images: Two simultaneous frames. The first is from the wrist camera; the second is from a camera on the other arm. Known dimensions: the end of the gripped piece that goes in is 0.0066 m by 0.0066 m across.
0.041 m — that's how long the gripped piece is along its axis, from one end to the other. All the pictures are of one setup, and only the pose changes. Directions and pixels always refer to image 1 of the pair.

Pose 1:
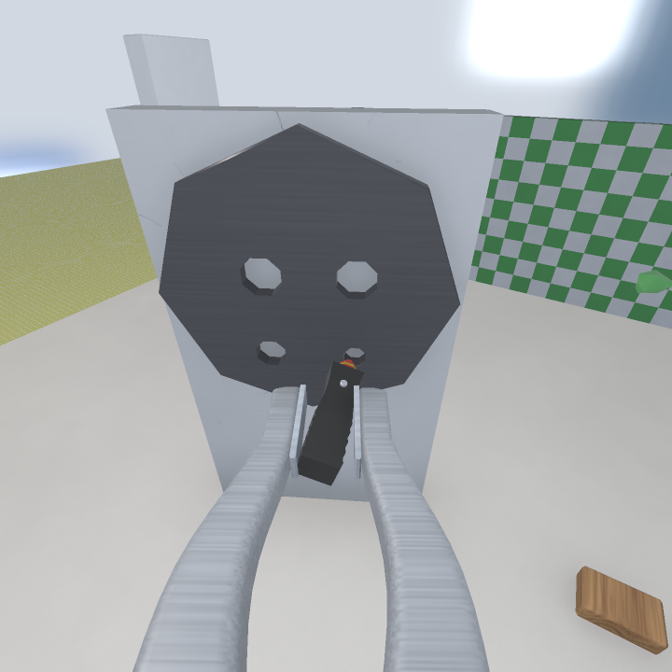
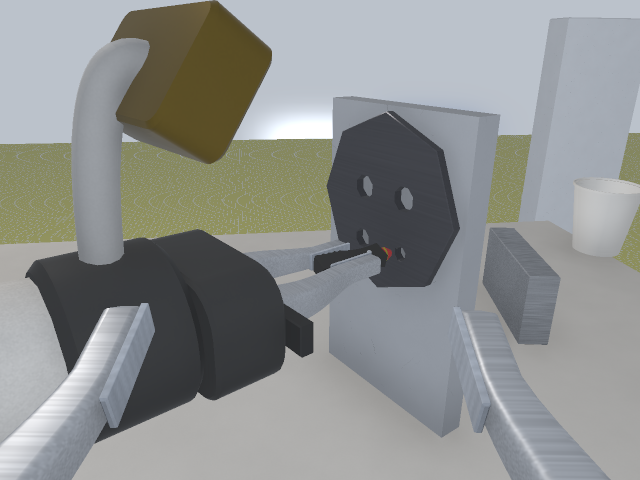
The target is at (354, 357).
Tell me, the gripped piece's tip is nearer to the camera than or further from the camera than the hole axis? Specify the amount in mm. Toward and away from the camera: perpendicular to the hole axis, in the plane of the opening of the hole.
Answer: Nearer, 1.3 mm
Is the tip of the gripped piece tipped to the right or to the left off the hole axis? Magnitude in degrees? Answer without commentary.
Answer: Right, 7°
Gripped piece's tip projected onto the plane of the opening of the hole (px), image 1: (349, 353)

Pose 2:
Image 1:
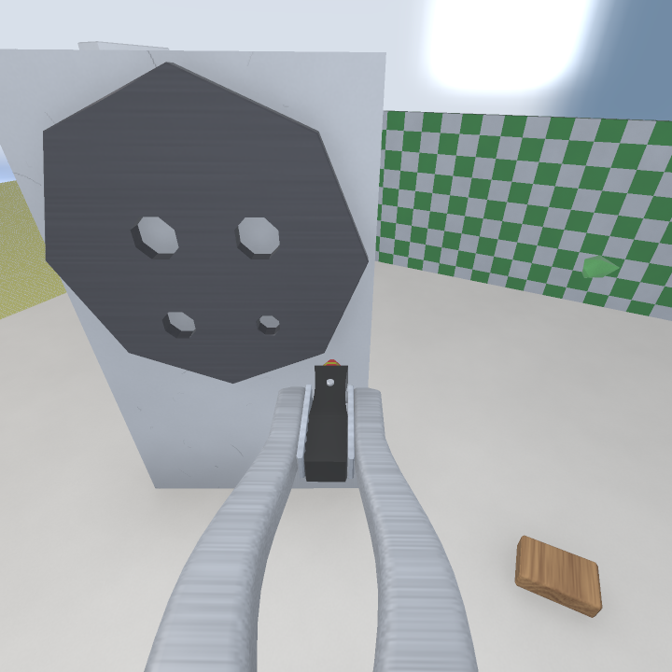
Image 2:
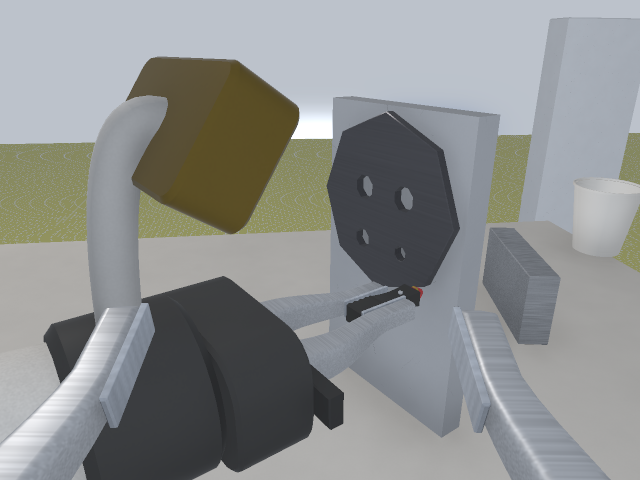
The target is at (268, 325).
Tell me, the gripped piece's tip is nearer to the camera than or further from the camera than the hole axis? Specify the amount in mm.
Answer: Further, 6.9 mm
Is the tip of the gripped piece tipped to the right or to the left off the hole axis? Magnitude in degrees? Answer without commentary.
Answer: Right, 1°
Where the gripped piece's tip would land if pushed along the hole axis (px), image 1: (332, 353)
